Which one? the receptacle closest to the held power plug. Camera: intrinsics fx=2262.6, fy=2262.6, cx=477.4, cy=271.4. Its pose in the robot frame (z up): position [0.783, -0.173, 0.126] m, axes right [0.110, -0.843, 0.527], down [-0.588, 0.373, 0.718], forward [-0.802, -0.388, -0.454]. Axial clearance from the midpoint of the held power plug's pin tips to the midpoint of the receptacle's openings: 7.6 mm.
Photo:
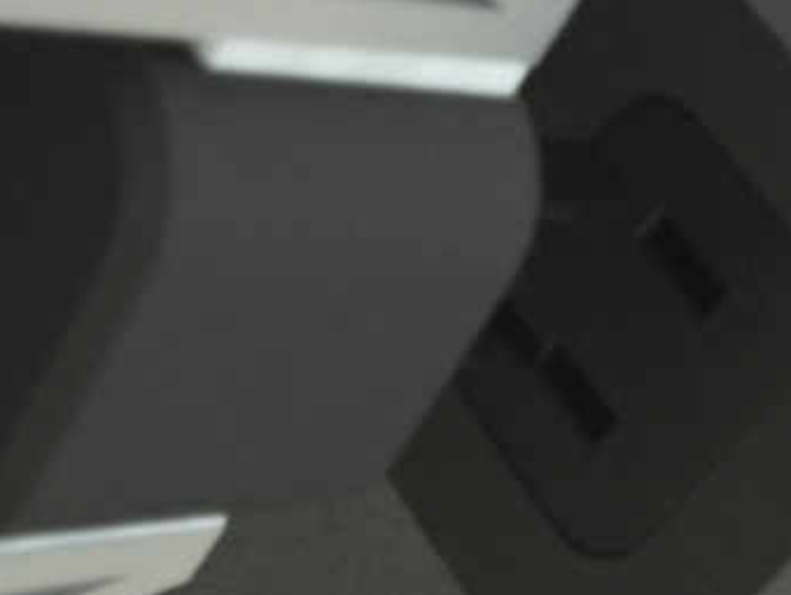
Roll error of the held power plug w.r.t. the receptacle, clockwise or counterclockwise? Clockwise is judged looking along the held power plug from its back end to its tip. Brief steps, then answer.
Across its tip, its midline runs from [512, 331] to [619, 171]
Matched to the receptacle, that would run from [509, 327] to [623, 175]
So it's rolled about 3° counterclockwise
Answer: Counterclockwise

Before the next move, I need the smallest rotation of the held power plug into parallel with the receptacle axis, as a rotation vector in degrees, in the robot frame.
[2, -1, -3]

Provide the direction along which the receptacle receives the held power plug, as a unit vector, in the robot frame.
[-0.54, -0.84, 0.00]

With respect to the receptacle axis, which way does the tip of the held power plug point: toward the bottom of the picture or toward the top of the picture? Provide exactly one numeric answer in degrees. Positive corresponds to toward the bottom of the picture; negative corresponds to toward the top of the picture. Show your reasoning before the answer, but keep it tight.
Tip at [564, 253]
30 mm back along its center line: [205, 256]
If it were straight, that would be at [228, 250]
The difference has a component of 6.1 px toward the bottom of the picture
At about 17.91 px/mm, that's 6.1 / 17.91 = 0.3 mm
Its back end leans asin(0.3 / 30) = 1° that way, so its tip points toward the top of the picture
Answer: -1

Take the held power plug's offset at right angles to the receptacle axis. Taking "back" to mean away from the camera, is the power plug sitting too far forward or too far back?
too far forward

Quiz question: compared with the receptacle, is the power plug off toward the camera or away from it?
Toward it

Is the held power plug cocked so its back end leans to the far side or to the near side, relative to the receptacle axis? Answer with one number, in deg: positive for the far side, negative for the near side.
4

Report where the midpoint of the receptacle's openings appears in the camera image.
[624, 329]

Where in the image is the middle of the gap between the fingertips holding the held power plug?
[339, 271]

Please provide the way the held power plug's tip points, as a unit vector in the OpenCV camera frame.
[0.70, -0.01, 0.71]

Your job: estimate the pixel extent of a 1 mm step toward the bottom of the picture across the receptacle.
14.6

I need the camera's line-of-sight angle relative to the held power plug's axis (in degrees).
42

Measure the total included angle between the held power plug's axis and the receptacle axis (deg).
4
